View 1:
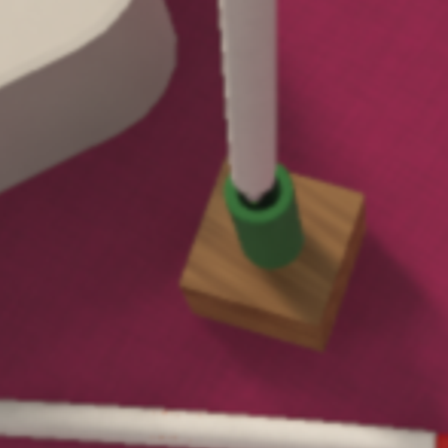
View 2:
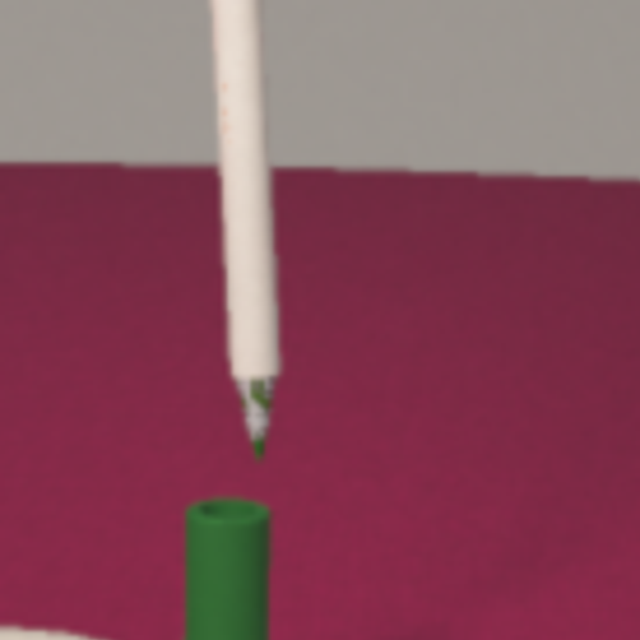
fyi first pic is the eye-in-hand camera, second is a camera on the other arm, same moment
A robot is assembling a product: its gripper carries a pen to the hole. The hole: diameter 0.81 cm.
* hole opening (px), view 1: [258, 190]
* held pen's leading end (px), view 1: [254, 202]
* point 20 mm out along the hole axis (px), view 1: [247, 147]
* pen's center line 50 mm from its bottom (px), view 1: [250, 73]
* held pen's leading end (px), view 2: [259, 460]
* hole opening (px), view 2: [228, 509]
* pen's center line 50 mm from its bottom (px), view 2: [242, 113]
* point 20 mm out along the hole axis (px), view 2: [229, 374]
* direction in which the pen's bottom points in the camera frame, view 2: [0.06, 0.97, 0.23]
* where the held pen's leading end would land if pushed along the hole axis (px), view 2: [258, 506]
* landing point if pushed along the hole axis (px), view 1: [257, 216]
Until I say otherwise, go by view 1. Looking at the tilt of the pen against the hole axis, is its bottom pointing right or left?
left
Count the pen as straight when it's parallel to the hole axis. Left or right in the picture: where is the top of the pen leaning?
Right
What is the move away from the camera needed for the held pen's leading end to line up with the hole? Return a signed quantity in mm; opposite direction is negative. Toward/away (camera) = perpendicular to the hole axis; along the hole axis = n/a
5
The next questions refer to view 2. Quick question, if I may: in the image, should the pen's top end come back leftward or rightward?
It should come back 3.2° rightward.
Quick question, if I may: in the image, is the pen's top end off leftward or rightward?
It is off 3.2° leftward.
